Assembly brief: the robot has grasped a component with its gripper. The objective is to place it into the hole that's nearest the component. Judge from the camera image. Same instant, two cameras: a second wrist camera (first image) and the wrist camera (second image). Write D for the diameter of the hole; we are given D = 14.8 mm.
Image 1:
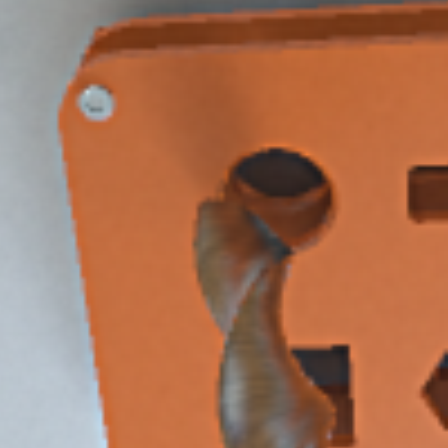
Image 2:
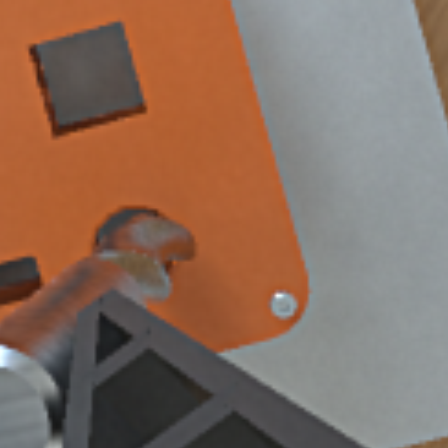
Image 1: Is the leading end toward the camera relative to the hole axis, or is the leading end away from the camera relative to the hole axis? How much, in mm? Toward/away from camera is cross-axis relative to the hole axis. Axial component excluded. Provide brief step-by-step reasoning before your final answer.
Image 1: leading end at x=238, y=227, hole at x=277, y=201
Image 2: leading end at x=162, y=237, hole at x=136, y=251
Let g be the gap along the axis, d the offset away from image 1's camera, and s the offset to the right in image 1
s ≈ -4.8 mm
In image 1 it looks 3.8 mm out along the axis: 0.41 g + 0.91 d + 0.03 s = 3.8
In image 2 it looks -2.0 mm out along the axis: 0.24 g - 0.97 d + 0.02 s = -2.0
Solving: g = 3.4 mm, d = 2.8 mm
Answer: away, 2.8 mm

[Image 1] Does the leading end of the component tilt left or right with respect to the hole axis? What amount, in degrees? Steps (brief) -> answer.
Leading end at x=238, y=227
30 mm back along its center line: x=265, y=361
If it were straight, that would be at x=222, y=338
The difference has a component of 45.8 px right
At about 8.74 px/mm, that's 45.8 / 8.74 = 5.2 mm
Its back end leans asin(5.2 / 30) = 10° that way, so its leading end points left
Answer: left, 10°

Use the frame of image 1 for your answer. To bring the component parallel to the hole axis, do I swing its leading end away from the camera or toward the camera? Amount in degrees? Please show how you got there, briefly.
Leading end at x=238, y=227
30 mm back along its center line: x=265, y=361
If it were straight, that would be at x=222, y=338
The difference has a component of 20.2 px away from the camera
At about 7.55 px/mm, that's 20.2 / 7.55 = 2.7 mm
Its back end leans asin(2.7 / 30) = 5° that way, so its leading end points toward the camera
Answer: away, 5°
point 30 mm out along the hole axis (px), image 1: x=268, y=308
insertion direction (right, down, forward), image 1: [-0.01, -0.46, 0.89]
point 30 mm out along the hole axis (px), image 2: x=139, y=300
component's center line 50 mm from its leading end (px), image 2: x=108, y=297
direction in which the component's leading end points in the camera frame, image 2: [0.24, 0.05, 0.97]
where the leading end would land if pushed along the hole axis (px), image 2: x=162, y=233
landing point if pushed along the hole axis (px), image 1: x=239, y=216
